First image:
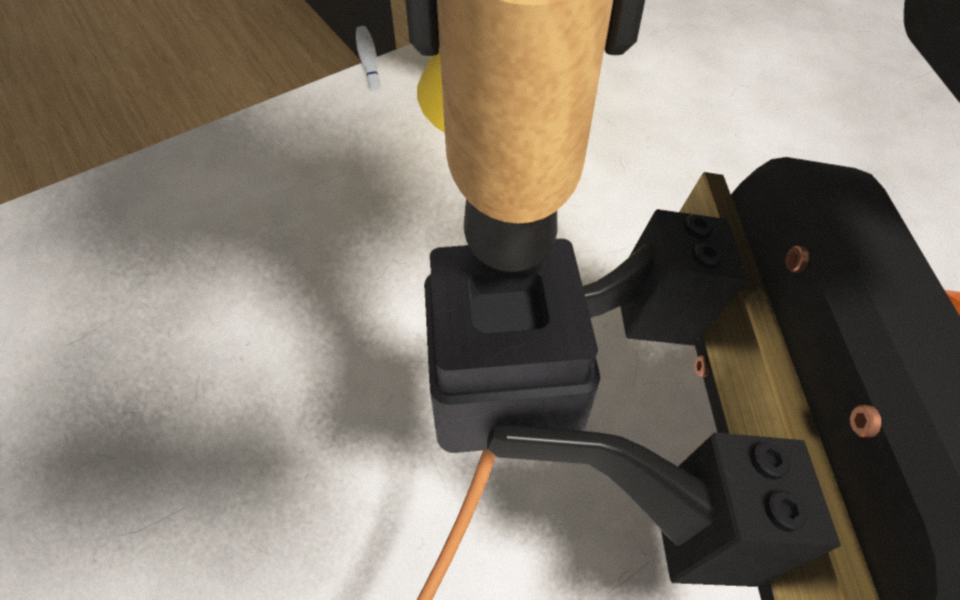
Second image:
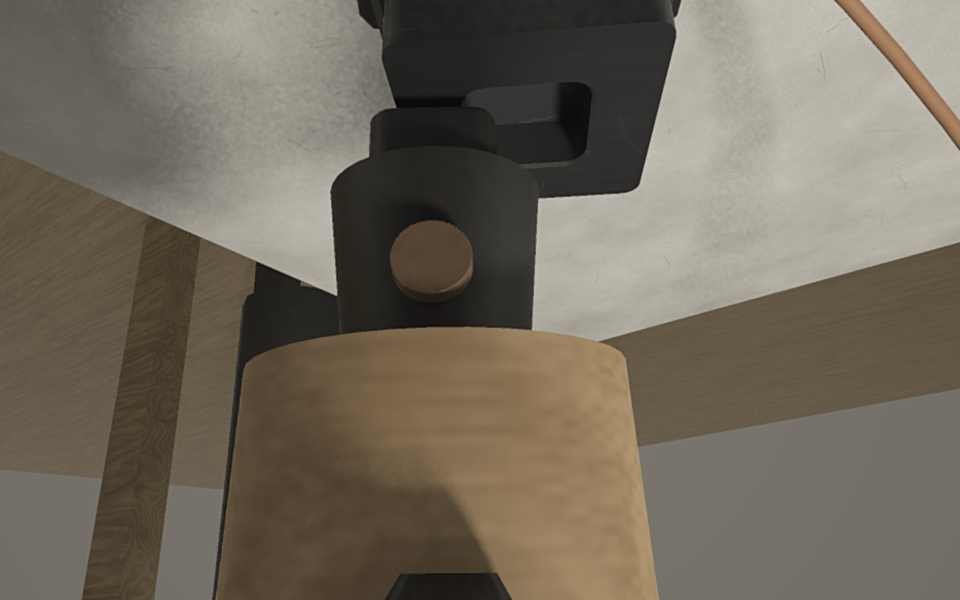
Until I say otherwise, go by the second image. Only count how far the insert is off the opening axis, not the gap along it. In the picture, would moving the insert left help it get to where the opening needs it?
No

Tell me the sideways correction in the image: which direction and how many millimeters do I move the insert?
Right, 9.1 mm

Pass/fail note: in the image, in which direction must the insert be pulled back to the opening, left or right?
Right

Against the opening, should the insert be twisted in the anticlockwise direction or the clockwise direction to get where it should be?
anticlockwise

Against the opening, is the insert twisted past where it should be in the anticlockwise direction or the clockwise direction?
clockwise
